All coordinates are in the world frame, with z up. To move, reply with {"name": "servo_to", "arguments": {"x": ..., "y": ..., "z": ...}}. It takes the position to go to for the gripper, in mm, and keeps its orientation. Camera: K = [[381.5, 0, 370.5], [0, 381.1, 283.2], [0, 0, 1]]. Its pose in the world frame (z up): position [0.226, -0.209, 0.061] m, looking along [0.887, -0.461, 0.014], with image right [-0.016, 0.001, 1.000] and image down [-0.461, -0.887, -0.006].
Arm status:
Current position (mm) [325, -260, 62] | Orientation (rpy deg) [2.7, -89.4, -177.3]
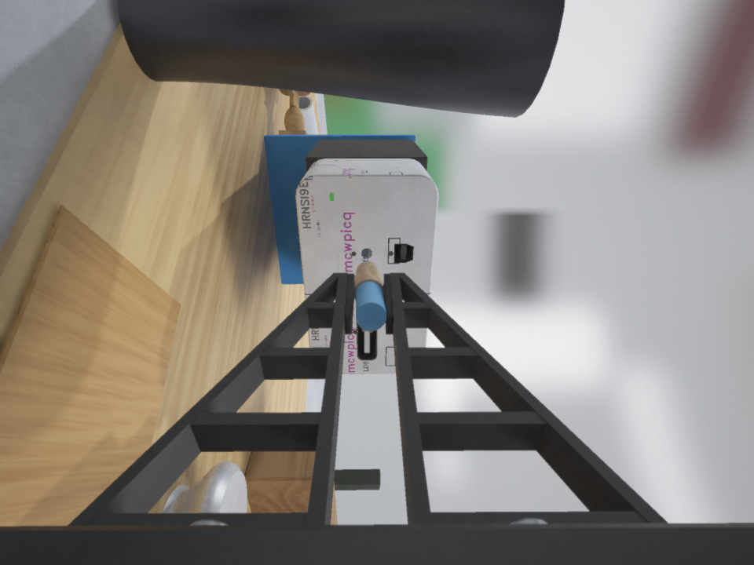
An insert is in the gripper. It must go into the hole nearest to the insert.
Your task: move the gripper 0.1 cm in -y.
{"name": "servo_to", "arguments": {"x": 325, "y": -261, "z": 62}}
